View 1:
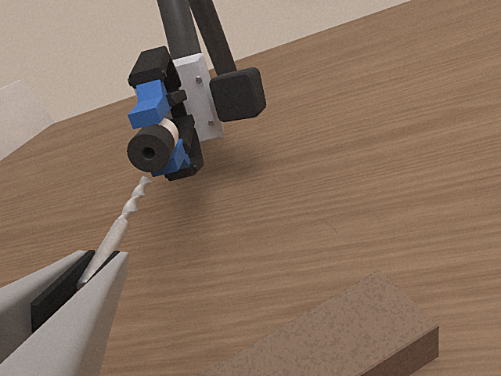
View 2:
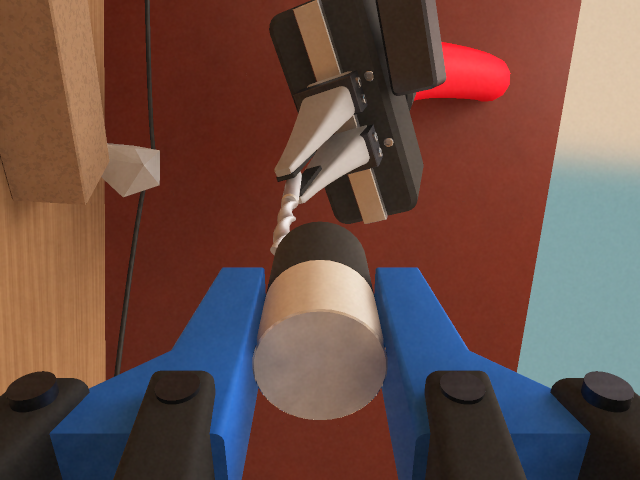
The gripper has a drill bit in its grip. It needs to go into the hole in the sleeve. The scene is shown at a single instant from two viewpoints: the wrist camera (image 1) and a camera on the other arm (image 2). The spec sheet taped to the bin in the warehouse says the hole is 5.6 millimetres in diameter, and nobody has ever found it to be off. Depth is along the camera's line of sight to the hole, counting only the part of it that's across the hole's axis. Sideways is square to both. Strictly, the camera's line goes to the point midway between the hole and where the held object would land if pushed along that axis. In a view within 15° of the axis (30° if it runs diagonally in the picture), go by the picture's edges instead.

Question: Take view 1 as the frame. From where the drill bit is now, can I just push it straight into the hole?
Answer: No. Shift the drill bit 5.5 mm left and 7.6 mm towards the camera. Then slide it straight in.
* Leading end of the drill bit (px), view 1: (146, 180)
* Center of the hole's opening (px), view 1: (148, 153)
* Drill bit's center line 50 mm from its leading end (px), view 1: (110, 245)
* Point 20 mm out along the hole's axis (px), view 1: (137, 169)
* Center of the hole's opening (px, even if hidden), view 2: (320, 264)
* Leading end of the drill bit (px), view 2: (280, 254)
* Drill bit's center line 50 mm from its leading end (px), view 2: (291, 190)
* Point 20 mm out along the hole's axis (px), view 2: (320, 229)
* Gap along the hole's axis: 9.6 mm
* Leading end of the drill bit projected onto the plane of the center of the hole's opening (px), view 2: (276, 272)
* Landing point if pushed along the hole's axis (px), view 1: (151, 172)
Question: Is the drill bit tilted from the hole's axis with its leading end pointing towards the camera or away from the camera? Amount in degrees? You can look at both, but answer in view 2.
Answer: 0.0°
